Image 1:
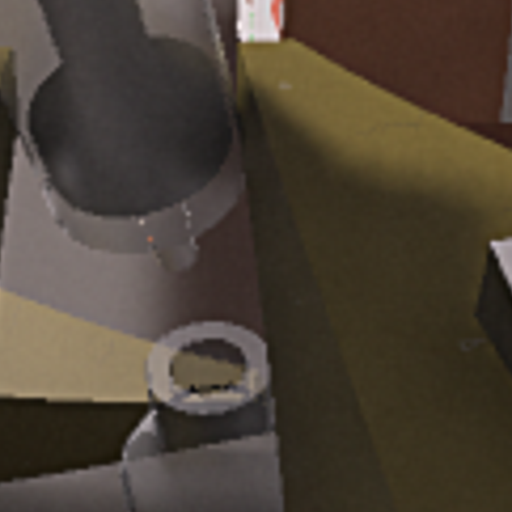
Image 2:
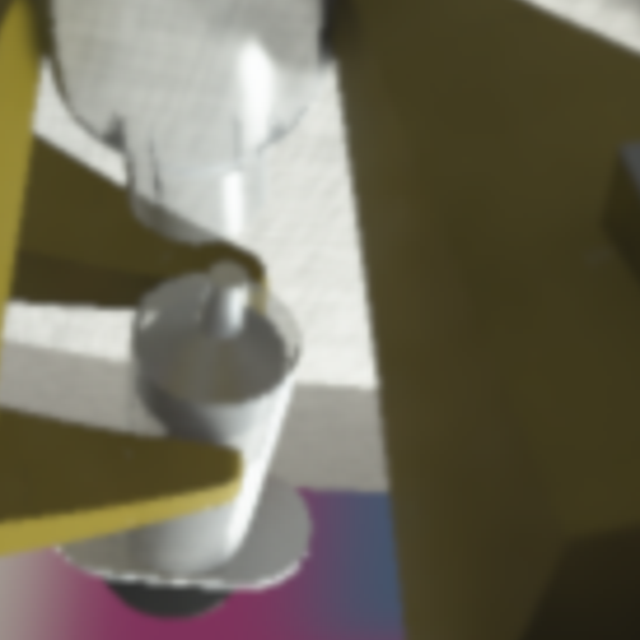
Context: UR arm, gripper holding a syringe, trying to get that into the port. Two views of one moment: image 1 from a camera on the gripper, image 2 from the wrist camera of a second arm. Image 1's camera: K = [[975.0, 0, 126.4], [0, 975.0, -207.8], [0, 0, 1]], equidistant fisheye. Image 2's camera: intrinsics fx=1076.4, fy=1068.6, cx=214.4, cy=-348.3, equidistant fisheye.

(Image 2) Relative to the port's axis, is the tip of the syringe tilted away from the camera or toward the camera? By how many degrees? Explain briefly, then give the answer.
Tip at (228, 276)
50 mm back along its center line: (186, 484)
If it were straight, that would be at (233, 442)
The difference has a component of 41.8 px toward the camera
At about 6.47 px/mm, that's 41.8 / 6.47 = 6.5 mm
Its rear end leans asin(6.5 / 50) = 7° that way, so its tip points away from the camera
Answer: away, 7°

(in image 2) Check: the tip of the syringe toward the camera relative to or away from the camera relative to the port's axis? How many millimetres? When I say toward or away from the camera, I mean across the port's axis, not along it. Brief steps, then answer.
Image 2: tip at (228, 276), port at (198, 184)
Image 1: tip at (177, 256), port at (208, 366)
Let g be the gap along the axis, d the offset away from image 2's camera, and s the offset to the right in image 2
s ≈ 2.4 mm
In image 2 it looks 9.7 mm out along the axis: 0.56 g - 0.83 d + 0.02 s = 9.7
In image 1 it looks -1.9 mm across the axis (right is positive): 0.98 d + 0.18 s = -1.9
Solving: g = 13.7 mm, d = -2.4 mm
Answer: toward, 2.4 mm

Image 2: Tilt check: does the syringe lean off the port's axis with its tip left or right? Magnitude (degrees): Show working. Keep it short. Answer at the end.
Tip at (228, 276)
50 mm back along its center line: (186, 484)
If it were straight, that would be at (233, 442)
The difference has a component of 47.9 px left
At about 7.61 px/mm, that's 47.9 / 7.61 = 6.3 mm
Its rear end leans asin(6.3 / 50) = 7° that way, so its tip points right
Answer: right, 7°

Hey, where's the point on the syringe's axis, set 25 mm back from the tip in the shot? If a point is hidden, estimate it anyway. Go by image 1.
(108, 61)

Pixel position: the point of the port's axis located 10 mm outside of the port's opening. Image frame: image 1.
(202, 301)

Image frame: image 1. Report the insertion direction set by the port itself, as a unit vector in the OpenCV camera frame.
[0.10, 0.96, 0.27]

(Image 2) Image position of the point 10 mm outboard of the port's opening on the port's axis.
(201, 239)

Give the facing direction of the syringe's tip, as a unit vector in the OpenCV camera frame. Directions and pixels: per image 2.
[0.10, -0.94, -0.33]

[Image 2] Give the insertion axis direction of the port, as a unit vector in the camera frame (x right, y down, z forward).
[-0.02, -0.89, -0.46]

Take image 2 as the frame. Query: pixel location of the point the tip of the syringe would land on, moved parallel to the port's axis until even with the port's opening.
(226, 204)

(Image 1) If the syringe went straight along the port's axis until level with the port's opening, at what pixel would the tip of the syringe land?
(187, 348)

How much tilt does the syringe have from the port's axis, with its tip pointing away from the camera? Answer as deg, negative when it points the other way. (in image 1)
6
